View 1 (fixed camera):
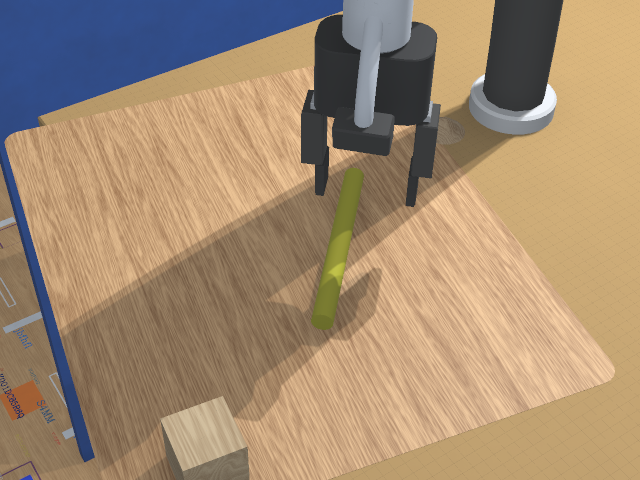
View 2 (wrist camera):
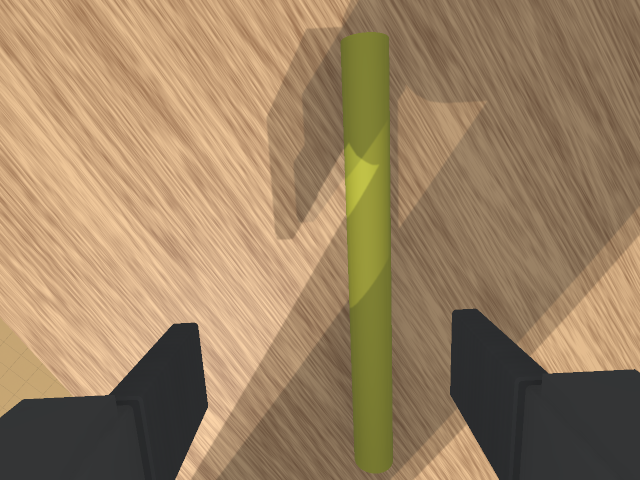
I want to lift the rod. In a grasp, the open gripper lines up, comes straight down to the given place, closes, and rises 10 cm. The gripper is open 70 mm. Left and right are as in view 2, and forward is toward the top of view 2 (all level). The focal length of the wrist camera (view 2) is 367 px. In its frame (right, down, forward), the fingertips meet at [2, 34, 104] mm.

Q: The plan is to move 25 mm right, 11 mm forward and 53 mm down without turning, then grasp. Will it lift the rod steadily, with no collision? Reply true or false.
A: false

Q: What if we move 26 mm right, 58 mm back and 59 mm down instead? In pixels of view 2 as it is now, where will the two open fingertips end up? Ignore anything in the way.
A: [304, 409] and [451, 402]

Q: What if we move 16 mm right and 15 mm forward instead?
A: [257, 314] and [510, 302]

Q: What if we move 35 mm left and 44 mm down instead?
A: [148, 307] and [323, 298]

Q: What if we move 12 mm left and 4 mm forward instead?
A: [159, 352] and [408, 339]
